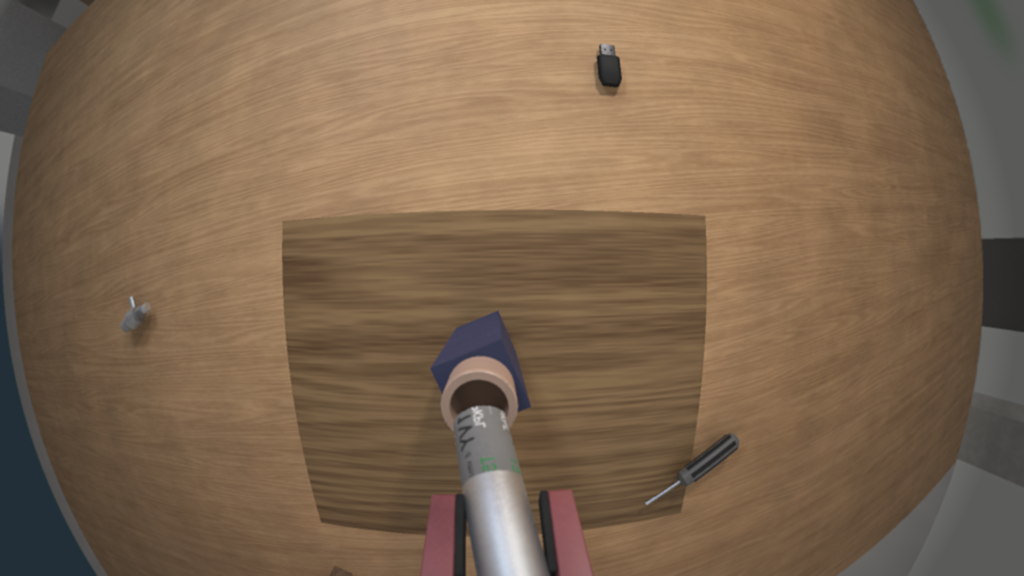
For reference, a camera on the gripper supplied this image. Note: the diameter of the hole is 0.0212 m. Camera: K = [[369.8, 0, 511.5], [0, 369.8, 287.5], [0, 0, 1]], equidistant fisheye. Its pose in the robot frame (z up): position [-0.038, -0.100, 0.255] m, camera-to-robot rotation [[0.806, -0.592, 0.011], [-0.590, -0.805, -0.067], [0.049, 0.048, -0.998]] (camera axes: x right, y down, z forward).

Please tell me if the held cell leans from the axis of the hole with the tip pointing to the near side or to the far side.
Near side
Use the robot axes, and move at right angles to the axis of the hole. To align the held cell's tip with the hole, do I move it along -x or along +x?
+x
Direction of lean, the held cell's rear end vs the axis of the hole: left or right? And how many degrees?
Right, 12.3°
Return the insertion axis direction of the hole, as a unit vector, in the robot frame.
[0.00, 0.00, -1.00]
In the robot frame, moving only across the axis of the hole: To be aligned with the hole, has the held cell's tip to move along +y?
Yes
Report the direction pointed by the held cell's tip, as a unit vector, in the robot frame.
[0.15, 0.48, -0.87]
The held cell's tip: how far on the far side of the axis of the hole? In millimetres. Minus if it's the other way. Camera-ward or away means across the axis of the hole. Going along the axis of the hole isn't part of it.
2.6
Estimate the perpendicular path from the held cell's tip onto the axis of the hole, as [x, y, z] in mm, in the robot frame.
[1.2, 2.5, 0.0]
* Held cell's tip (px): (480, 422)
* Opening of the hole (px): (479, 407)
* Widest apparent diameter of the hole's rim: 59 px
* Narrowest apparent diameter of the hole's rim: 54 px
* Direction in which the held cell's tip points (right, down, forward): [-0.21, -0.51, 0.83]
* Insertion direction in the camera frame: [-0.05, -0.05, 1.00]
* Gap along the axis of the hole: 7.2 mm
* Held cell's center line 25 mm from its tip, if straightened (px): (477, 457)
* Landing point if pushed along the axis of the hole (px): (480, 414)
